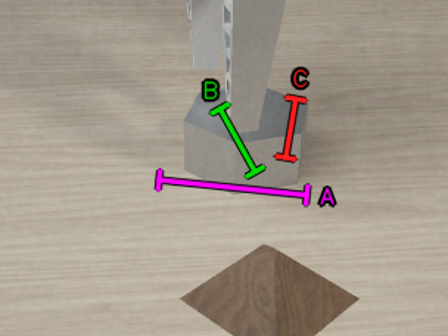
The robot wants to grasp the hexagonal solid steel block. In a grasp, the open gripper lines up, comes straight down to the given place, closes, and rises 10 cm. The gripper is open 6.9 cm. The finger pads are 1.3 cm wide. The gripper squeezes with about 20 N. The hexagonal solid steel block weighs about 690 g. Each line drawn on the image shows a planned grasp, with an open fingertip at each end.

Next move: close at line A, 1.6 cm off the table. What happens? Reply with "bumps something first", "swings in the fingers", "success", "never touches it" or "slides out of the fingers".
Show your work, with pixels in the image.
Open fingertips: (159, 179) and (306, 195)
Way in: clear.
Between the pads: nothing. They close 1.2 cm to the side of it.
Answer: never touches it
